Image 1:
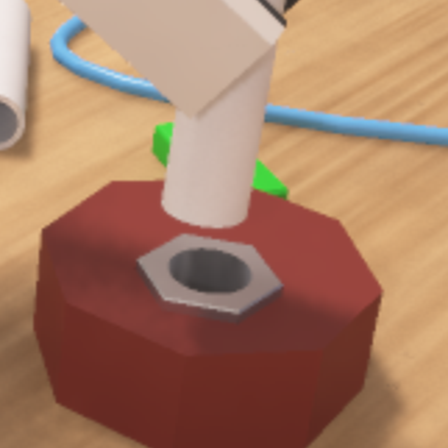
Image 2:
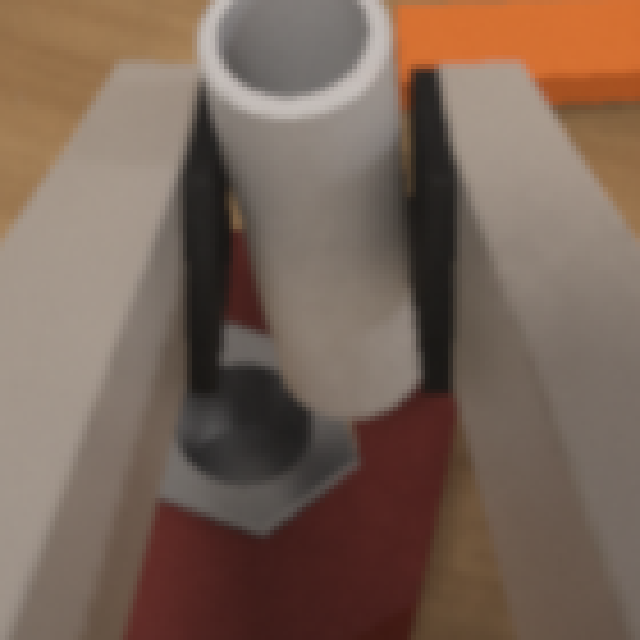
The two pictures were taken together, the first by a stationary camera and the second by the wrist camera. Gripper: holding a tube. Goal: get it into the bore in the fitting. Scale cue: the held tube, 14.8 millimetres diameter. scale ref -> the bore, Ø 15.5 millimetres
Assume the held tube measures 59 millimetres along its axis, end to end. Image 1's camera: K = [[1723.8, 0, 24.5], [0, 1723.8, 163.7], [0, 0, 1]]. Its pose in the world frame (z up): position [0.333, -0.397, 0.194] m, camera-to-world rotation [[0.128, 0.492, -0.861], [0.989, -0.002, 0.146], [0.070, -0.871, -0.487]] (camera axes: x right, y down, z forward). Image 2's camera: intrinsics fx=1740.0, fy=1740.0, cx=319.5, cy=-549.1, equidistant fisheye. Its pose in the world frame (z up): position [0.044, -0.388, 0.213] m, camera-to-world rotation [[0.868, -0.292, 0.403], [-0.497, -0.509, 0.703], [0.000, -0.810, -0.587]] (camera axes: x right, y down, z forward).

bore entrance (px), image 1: (210, 270)
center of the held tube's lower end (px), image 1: (204, 207)
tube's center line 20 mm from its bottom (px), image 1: (222, 101)
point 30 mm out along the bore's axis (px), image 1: (230, 126)
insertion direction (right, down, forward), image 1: [-0.07, 0.87, 0.49]
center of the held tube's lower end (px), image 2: (351, 354)
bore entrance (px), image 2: (243, 423)
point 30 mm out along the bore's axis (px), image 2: (232, 312)
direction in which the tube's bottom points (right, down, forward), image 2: [0.09, 0.81, 0.58]
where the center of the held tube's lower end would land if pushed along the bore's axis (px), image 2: (349, 423)
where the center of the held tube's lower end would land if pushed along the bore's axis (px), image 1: (191, 302)
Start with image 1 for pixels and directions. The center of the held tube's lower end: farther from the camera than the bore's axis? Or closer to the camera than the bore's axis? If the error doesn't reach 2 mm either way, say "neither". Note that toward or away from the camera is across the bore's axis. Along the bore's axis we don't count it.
closer
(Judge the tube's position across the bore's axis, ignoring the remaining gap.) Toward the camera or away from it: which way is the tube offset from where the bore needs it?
Toward
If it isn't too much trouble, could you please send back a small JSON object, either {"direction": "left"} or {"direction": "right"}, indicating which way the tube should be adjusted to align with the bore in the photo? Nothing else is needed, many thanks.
{"direction": "right"}
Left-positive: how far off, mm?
3 mm
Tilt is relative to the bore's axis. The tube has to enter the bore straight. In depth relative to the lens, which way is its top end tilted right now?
Away from the lens
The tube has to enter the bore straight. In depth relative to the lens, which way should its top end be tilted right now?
Toward the lens
